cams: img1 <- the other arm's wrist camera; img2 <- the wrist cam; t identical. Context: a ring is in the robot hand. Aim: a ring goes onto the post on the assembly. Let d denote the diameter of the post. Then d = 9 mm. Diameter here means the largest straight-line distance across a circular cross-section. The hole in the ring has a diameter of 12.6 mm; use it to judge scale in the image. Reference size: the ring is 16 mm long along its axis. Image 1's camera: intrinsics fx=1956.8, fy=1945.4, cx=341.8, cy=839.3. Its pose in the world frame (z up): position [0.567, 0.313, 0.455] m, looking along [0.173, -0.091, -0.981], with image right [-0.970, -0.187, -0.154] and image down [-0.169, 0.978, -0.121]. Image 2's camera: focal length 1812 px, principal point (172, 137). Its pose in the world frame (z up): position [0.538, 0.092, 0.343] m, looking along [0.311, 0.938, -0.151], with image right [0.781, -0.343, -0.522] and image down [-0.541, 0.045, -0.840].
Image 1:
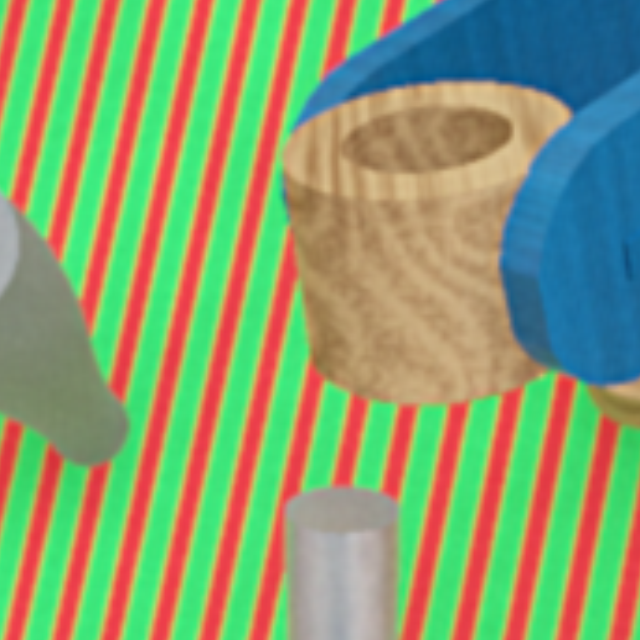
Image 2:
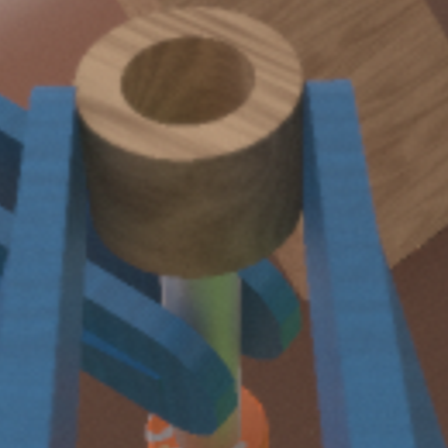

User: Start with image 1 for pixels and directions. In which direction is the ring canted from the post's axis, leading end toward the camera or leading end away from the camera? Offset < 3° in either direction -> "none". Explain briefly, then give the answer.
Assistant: If it were straight, the ring would be seen about 71° from end-on
It's seen about 63° from end-on
Its rear end leans 71 - 63 = 8° toward the camera, so its leading end points away from the camera
Answer: Away
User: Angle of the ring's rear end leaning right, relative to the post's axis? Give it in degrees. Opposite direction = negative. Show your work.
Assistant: Leading end at (445, 339)
10 mm back along its center line: (434, 216)
If it were straight, that would be at (449, 210)
The difference has a component of 15.6 px left
At about 13.43 px/mm, that's 15.6 / 13.43 = 1.2 mm
Its rear end leans asin(1.2 / 10) = 7° that way, so its leading end points right
Answer: -7
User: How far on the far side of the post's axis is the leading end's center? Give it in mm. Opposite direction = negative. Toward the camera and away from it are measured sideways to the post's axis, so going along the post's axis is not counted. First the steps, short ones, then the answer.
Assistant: Image 1: leading end at (445, 339), post at (342, 509)
Image 2: leading end at (196, 200), post at (194, 180)
Let g be the gap along the axis, d the offset away from image 1's camera, and s the offset to the right in image 1
s ≈ 7.8 mm
In image 1 it looks 13.0 mm out along the axis: 0.91 g + 0.41 d - 0.01 s = 13.0
In image 2 it looks -2.1 mm out along the axis: 0.58 g - 0.54 d - 0.61 s = -2.1
Solving: g = 11.2 mm, d = 7.1 mm
Answer: +7.1
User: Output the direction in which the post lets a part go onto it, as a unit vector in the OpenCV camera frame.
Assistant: [0.00, 0.83, 0.56]
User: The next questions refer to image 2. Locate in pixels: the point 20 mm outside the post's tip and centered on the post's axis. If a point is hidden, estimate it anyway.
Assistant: (188, 62)
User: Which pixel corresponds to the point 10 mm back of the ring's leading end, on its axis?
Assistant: (191, 127)
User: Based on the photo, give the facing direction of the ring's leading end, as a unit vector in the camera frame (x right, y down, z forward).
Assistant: [0.06, 0.73, 0.68]
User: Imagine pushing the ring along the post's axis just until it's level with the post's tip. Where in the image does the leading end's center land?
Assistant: (200, 262)
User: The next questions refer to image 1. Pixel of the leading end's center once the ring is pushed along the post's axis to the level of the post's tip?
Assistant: (441, 474)
